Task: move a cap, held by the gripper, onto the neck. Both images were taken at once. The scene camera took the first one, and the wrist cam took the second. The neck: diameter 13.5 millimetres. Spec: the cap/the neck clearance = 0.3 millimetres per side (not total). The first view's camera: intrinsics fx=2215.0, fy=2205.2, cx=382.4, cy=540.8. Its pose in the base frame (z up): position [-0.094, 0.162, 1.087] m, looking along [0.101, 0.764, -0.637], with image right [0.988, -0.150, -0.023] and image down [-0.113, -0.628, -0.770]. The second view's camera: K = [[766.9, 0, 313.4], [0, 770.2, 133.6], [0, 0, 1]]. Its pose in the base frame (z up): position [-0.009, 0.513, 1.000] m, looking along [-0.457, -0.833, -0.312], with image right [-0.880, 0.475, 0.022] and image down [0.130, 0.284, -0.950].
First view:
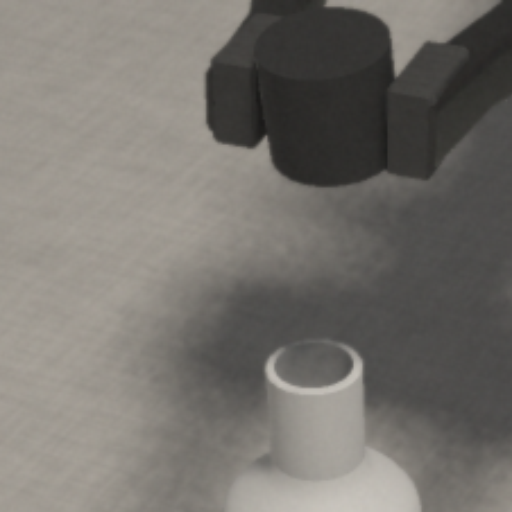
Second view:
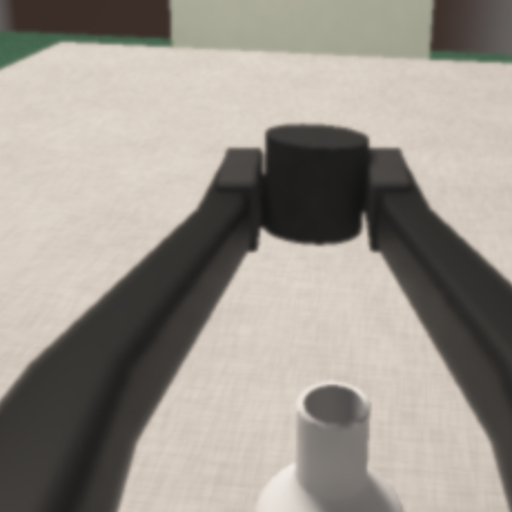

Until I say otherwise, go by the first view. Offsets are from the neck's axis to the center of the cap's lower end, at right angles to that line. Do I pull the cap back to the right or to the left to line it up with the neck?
left

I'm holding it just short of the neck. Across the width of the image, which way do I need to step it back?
To the left.

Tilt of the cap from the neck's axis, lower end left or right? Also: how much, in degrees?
right, 4°

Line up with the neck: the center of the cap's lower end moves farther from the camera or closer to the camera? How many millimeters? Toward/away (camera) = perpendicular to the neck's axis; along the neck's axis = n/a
farther, 1.9 mm

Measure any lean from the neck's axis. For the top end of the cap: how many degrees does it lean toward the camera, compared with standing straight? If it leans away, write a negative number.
+4°

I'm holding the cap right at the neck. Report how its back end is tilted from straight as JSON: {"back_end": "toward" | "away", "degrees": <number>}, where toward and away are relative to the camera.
{"back_end": "toward", "degrees": 4}
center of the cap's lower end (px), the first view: (336, 150)
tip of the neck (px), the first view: (313, 365)
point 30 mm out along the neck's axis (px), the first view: (303, 176)
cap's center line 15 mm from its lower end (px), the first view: (323, 48)
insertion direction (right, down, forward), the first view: [0.02, 0.77, 0.64]
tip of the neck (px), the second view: (333, 403)
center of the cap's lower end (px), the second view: (311, 227)
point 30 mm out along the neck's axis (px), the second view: (338, 253)
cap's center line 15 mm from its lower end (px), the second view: (317, 139)
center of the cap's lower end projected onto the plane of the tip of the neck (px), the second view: (307, 402)
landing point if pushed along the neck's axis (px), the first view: (345, 371)
